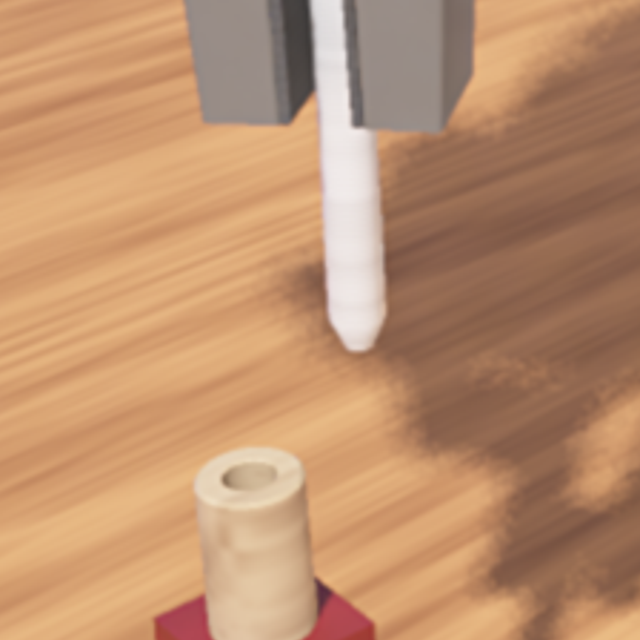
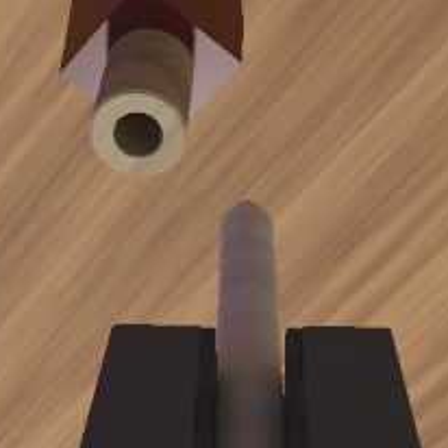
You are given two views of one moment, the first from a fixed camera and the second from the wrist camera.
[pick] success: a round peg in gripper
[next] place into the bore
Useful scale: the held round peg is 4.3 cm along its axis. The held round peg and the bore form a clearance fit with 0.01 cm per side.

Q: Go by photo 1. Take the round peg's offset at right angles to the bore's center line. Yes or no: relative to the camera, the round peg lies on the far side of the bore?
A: No
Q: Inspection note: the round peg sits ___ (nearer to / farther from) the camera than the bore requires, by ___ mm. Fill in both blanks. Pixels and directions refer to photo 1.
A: Nearer to, 4 mm
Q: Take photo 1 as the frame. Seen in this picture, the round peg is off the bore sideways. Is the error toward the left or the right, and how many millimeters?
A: Toward the right, 12 mm
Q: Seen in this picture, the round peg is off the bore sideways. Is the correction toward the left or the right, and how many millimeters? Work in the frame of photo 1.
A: Toward the left, 12 mm
